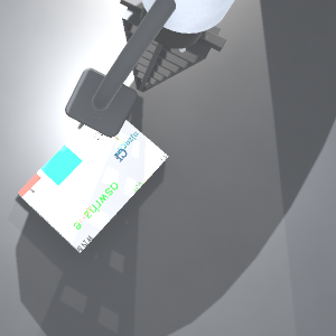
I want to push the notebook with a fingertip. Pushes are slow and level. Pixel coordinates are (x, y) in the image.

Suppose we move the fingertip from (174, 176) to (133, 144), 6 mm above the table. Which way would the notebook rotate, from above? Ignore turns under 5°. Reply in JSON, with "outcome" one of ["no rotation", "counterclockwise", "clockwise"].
{"outcome": "counterclockwise"}
